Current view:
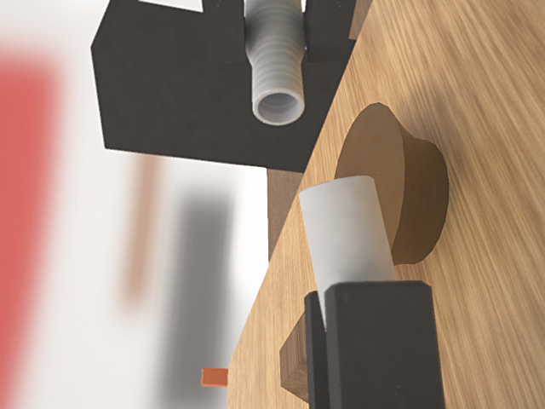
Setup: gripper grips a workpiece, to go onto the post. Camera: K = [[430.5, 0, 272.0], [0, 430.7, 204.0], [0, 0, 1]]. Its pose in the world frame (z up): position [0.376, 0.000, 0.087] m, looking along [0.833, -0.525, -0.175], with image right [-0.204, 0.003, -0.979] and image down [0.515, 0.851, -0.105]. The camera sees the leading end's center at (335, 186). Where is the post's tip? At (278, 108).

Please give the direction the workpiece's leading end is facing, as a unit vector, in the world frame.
[-0.32, -0.91, 0.25]
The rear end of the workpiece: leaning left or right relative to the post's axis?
Right
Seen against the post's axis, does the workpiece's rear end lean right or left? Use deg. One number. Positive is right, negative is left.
6
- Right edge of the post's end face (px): (304, 105)
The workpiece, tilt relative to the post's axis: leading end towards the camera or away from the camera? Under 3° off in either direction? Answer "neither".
Towards
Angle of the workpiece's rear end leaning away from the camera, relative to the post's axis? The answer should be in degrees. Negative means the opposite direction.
22
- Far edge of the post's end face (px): (281, 125)
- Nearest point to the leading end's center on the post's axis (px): (282, 185)
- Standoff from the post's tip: 19.3 mm
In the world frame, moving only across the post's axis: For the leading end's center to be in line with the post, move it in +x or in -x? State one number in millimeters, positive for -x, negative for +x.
-1.1
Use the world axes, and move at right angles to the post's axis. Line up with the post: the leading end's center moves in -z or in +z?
+z
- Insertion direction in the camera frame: [-0.03, -0.85, 0.52]
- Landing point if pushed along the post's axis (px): (325, 110)
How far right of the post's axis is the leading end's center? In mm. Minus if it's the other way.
9.8
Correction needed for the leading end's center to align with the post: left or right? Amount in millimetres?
Left, 9.8 mm
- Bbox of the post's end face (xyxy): [252, 88, 304, 125]
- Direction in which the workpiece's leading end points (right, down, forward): [-0.18, -0.97, 0.16]
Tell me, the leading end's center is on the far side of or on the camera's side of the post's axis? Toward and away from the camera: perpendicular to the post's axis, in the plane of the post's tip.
Far side
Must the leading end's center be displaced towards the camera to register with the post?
Yes
